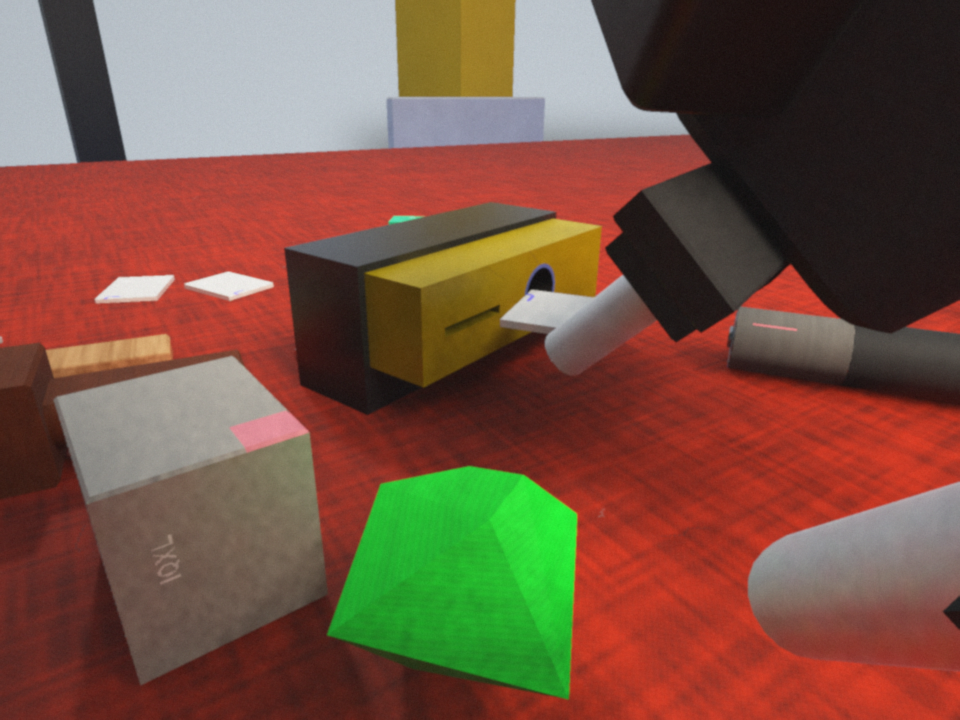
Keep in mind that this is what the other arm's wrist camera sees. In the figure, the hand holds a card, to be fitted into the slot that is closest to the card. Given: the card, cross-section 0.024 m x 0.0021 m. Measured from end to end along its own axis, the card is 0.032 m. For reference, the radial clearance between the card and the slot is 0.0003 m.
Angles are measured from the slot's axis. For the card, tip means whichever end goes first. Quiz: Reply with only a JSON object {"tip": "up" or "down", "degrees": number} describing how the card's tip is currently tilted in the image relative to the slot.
{"tip": "down", "degrees": 6}

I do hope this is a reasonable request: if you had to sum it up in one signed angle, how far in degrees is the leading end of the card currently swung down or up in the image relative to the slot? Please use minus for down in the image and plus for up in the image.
-6°

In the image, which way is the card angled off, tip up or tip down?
Tip down

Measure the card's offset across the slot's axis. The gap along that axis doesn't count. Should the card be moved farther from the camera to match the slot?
No

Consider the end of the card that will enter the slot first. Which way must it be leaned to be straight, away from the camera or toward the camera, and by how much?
Away from the camera, 12°

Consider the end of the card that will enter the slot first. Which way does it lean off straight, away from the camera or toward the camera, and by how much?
Toward the camera, 12°

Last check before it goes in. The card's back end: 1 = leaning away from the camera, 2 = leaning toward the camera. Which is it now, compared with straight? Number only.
1

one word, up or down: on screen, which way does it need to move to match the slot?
down

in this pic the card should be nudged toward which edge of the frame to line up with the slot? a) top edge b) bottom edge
b

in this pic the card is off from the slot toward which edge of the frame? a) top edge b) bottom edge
a

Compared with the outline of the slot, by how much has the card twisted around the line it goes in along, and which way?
Anticlockwise, 3°.

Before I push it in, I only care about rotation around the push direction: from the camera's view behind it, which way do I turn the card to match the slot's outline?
Clockwise

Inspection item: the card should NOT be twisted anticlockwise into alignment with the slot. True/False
True
